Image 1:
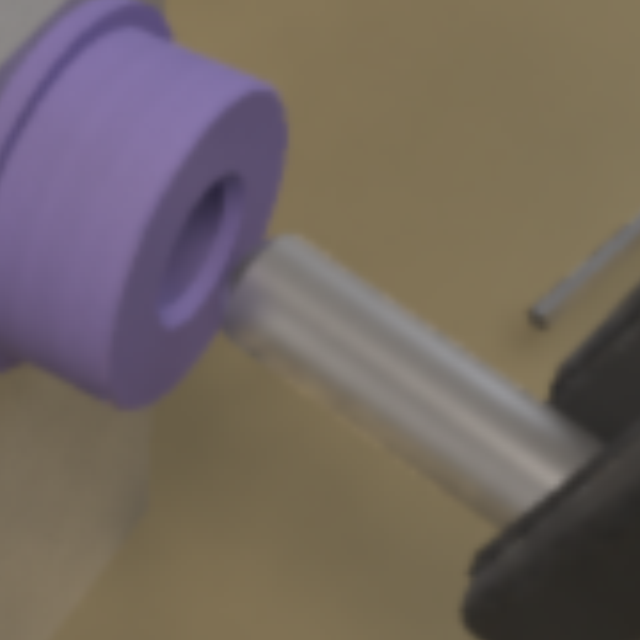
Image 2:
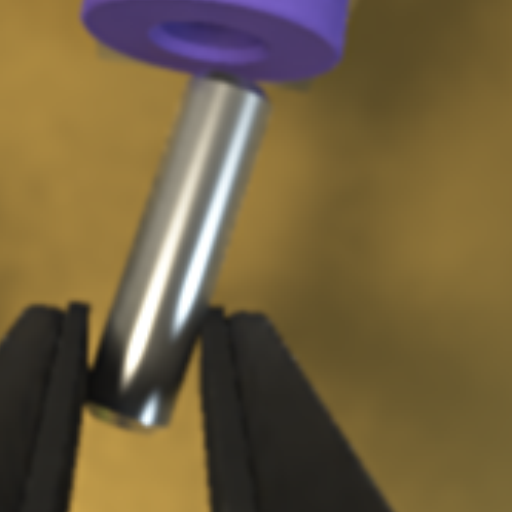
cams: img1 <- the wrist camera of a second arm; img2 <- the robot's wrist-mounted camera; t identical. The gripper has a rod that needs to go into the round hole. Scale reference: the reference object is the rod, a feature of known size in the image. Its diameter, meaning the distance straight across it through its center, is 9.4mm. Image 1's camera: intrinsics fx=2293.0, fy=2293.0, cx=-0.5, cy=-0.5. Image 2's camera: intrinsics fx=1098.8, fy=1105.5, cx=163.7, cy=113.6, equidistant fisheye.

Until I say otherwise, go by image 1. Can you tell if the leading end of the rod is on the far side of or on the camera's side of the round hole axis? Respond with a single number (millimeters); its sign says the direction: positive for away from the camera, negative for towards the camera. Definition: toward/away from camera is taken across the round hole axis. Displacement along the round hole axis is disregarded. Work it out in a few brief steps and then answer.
Image 1: tip at (247, 276), round hole at (202, 250)
Image 2: tip at (233, 81), round hole at (209, 43)
Let g be the gap along the axis, d the offset away from image 1's camera, and s the offset downward in image 1
s ≈ 0.3 mm
In image 1 it looks 3.9 mm out along the axis: 0.95 g + 0.32 d = 3.9
In image 2 it looks 3.0 mm across the axis (right is positive): 0.63 d - 0.78 s = 3.0
Solving: g = 2.4 mm, d = 5.1 mm
Final answer: 5.1
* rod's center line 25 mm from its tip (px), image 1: (525, 470)
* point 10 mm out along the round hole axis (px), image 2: (194, 140)
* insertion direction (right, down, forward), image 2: [0.16, -0.96, 0.23]
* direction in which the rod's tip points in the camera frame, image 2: [0.31, -0.94, 0.16]
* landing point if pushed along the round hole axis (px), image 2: (236, 59)
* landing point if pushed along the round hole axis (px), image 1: (220, 263)
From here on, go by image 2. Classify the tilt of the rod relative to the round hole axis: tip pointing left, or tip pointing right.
right
